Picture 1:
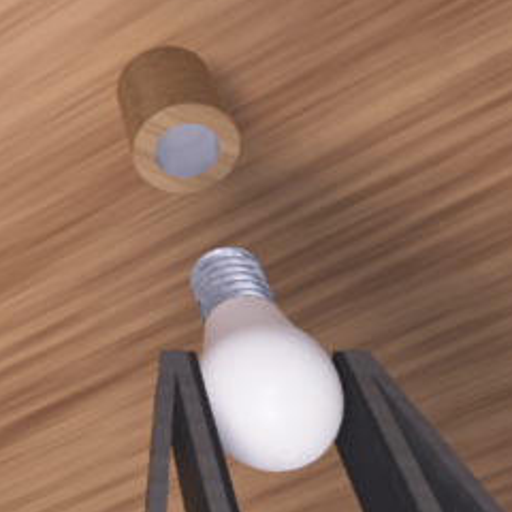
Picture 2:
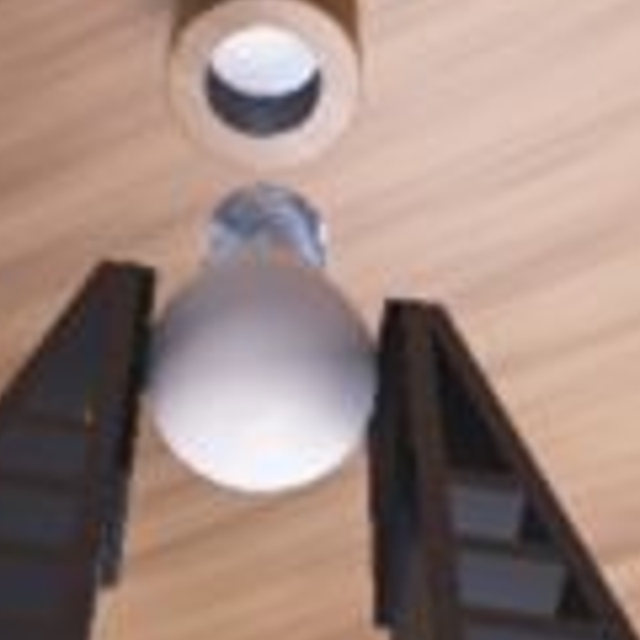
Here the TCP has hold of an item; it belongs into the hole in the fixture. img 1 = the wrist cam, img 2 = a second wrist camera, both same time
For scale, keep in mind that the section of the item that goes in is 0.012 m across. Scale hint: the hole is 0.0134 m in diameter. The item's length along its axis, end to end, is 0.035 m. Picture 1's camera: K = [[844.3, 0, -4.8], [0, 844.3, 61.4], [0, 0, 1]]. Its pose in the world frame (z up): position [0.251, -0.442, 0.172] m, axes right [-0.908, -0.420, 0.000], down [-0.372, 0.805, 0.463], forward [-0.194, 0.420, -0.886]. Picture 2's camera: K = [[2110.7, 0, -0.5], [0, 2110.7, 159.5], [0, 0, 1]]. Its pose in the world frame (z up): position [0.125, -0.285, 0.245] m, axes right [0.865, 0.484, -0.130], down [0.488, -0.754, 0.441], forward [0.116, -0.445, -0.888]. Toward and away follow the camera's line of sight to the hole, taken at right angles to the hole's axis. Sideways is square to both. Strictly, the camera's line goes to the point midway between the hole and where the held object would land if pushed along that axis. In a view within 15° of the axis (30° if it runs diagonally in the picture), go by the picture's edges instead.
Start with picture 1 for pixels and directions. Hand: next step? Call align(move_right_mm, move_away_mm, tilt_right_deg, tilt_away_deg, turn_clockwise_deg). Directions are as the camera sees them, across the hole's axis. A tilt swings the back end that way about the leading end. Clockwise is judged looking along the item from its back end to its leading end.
align(0.9, 0.1, 0, 0, 0)
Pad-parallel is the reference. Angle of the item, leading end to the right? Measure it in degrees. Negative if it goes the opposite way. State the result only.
0
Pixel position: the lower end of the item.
(224, 272)
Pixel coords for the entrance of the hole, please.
(186, 151)
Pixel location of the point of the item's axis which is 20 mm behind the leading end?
(257, 365)
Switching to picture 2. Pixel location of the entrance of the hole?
(262, 84)
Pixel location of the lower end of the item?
(265, 236)
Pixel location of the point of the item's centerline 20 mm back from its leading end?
(260, 342)
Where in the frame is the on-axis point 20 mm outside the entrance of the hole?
(259, 162)
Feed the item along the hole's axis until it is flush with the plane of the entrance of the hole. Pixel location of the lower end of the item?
(270, 83)
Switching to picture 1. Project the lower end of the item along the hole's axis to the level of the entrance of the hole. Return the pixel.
(182, 152)
